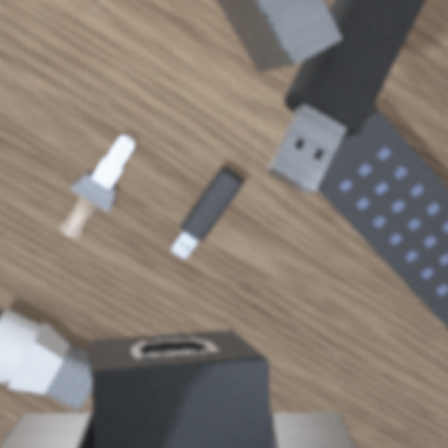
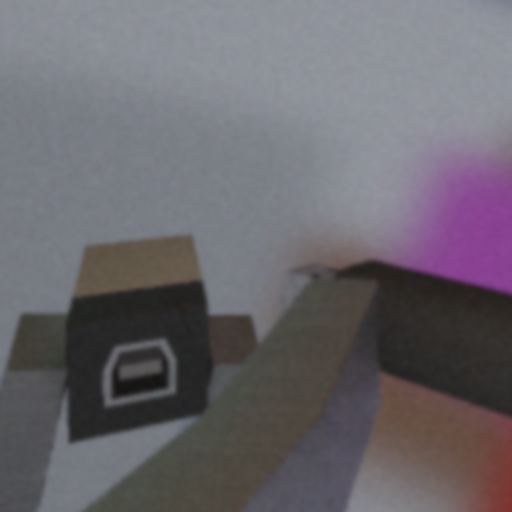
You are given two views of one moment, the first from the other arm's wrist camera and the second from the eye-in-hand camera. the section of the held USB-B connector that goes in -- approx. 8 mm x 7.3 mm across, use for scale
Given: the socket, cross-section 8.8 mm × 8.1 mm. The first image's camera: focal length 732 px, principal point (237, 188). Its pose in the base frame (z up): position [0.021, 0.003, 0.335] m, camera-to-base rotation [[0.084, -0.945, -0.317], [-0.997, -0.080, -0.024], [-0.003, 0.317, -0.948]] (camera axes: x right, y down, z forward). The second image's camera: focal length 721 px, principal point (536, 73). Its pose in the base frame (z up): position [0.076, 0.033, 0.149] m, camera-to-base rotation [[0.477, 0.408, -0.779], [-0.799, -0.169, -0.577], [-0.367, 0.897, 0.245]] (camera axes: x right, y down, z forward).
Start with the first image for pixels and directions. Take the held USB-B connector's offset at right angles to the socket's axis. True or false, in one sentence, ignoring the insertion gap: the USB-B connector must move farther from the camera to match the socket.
False, it must not move farther from the camera.
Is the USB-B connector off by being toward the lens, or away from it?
Away from the lens, 22 mm.
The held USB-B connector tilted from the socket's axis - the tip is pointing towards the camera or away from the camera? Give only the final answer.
Towards
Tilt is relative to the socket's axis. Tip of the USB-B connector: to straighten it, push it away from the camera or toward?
Away
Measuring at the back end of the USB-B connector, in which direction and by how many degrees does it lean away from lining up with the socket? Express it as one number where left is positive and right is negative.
-29°
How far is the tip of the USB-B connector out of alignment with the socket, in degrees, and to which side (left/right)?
29 degrees, left
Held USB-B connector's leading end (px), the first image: (287, 181)
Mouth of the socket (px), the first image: (172, 347)
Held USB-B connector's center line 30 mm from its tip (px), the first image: (366, 26)
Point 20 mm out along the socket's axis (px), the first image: (167, 197)
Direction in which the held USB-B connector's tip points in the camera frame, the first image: [-0.45, 0.88, -0.13]
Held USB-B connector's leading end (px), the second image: (298, 289)
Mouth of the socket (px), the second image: (140, 371)
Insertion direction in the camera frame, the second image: [-0.48, -0.06, 0.88]
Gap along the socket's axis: 22 mm
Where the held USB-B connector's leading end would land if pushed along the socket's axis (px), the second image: (276, 250)
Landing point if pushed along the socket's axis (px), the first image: (292, 316)
